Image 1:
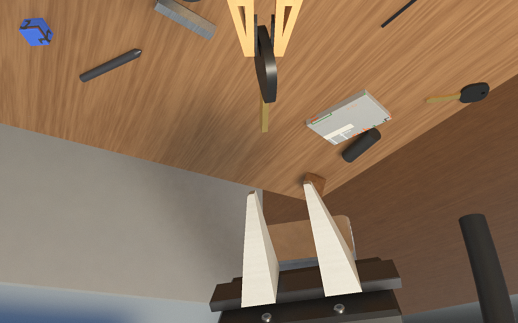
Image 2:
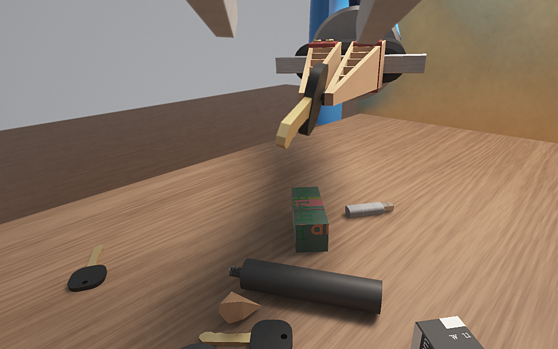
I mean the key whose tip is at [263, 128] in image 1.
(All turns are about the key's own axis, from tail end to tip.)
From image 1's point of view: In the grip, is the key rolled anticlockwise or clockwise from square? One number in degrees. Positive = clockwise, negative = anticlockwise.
-12
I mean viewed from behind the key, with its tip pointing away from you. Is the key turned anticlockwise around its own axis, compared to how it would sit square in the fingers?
yes
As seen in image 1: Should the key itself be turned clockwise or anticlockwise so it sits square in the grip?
clockwise
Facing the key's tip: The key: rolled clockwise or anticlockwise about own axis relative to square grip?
clockwise
